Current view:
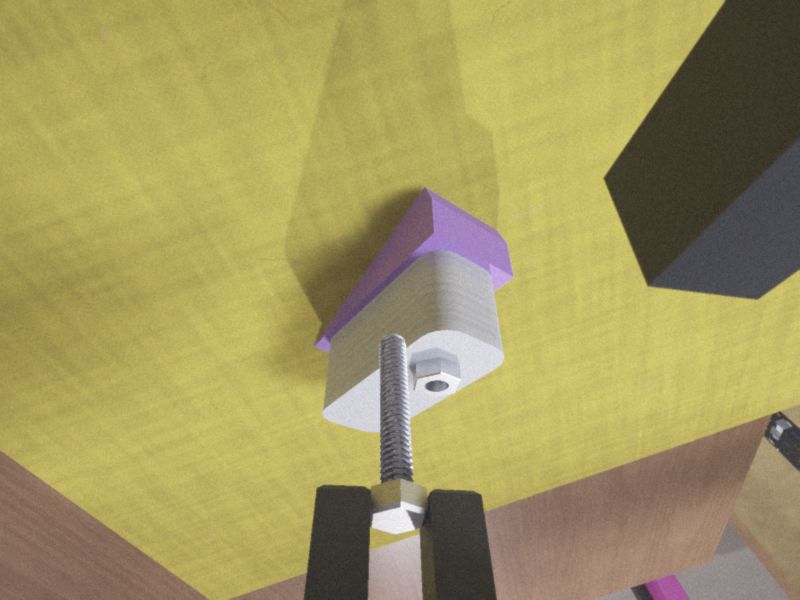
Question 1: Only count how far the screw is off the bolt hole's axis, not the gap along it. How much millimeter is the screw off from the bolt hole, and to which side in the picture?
11 mm to the left
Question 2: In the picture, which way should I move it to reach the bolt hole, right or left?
right
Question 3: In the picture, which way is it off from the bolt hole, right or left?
left
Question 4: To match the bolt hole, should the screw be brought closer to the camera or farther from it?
Farther
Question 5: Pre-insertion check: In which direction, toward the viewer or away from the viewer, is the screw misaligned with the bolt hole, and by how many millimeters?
Toward the viewer, 30 mm
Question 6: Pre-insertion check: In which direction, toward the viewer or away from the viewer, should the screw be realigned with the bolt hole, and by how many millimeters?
Away from the viewer, 30 mm
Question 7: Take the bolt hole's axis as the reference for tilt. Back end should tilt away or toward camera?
away
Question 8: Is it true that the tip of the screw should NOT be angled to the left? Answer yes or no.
yes
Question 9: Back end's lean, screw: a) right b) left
a
